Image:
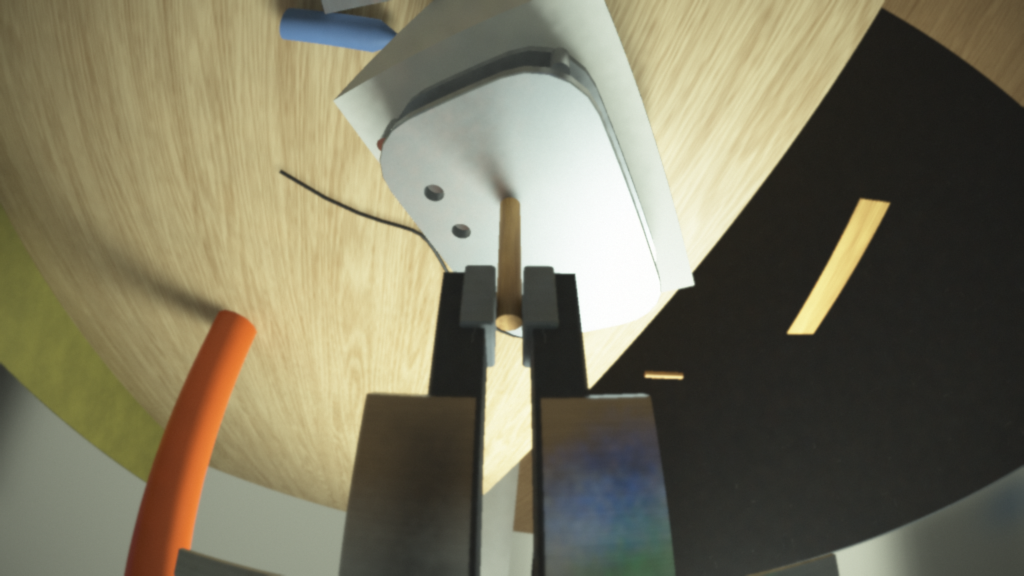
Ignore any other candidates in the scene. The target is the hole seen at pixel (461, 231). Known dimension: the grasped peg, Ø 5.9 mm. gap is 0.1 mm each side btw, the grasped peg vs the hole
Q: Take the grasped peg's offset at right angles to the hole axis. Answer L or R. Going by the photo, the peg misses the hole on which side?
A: R
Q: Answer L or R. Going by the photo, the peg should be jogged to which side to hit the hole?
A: L
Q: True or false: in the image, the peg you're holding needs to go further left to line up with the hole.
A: True
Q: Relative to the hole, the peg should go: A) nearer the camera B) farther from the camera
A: B
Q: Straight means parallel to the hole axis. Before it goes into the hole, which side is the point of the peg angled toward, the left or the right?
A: It's angled toward the left.
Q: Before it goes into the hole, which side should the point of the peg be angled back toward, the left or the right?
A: It should be angled back toward the right.
